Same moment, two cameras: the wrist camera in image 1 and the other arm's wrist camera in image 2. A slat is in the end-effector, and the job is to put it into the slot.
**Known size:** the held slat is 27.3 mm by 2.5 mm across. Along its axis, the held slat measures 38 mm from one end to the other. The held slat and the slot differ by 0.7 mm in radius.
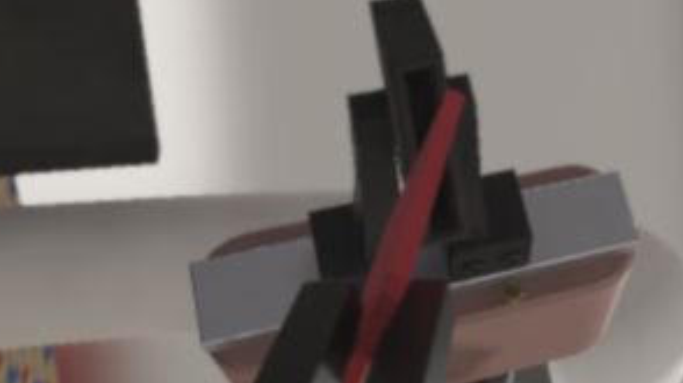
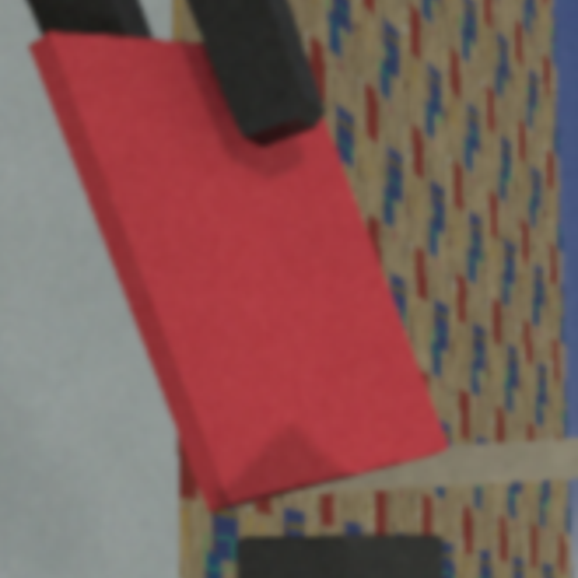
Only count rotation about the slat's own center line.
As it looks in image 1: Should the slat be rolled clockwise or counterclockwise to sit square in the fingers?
Counterclockwise
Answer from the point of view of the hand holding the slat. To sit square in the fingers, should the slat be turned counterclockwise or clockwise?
Counterclockwise
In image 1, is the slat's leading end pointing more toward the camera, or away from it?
Away
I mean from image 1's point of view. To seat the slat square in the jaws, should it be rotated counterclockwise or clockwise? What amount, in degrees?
27 deg counterclockwise
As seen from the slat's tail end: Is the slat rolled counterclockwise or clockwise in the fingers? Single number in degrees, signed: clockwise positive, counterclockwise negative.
27
